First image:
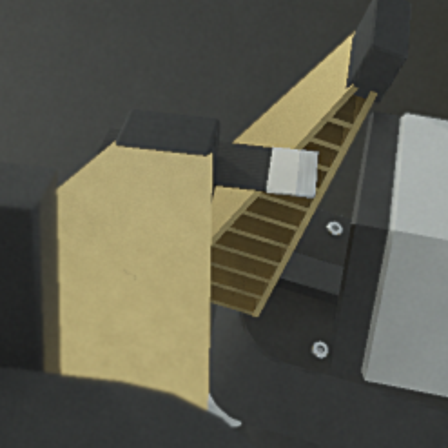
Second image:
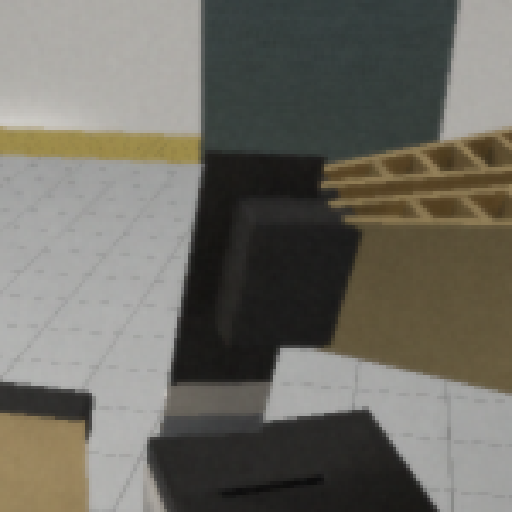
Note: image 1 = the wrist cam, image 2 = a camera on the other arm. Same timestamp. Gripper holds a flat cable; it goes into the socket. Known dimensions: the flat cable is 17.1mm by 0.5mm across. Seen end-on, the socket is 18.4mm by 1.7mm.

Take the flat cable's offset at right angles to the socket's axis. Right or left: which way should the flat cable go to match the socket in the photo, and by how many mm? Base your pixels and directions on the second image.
Right, 11.4 mm
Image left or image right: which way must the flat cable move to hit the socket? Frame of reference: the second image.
Image right
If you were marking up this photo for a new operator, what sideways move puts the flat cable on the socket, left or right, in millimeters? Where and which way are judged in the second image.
Right, 11.4 mm
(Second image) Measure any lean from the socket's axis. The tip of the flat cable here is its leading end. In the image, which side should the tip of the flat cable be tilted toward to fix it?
Right
